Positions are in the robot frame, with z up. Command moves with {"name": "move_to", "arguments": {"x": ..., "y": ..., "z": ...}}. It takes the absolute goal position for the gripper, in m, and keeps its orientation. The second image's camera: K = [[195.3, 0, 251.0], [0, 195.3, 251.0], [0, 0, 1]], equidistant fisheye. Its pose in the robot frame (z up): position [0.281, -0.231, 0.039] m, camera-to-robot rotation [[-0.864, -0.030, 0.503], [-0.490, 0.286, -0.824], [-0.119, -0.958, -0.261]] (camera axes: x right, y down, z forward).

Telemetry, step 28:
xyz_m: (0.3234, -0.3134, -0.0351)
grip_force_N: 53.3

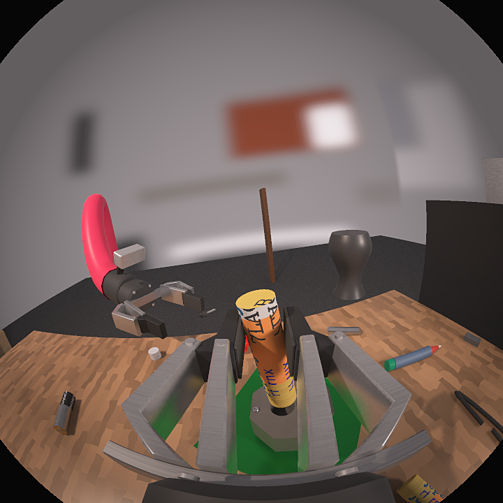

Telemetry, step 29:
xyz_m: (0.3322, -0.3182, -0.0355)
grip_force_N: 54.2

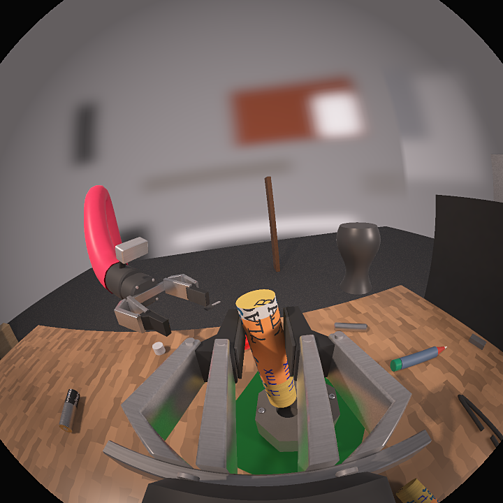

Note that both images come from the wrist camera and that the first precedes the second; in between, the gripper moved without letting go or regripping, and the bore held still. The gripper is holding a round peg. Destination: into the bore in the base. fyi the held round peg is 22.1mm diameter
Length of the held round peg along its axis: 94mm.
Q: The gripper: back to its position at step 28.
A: {"name": "move_to", "arguments": {"x": 0.3234, "y": -0.3134, "z": -0.0351}}
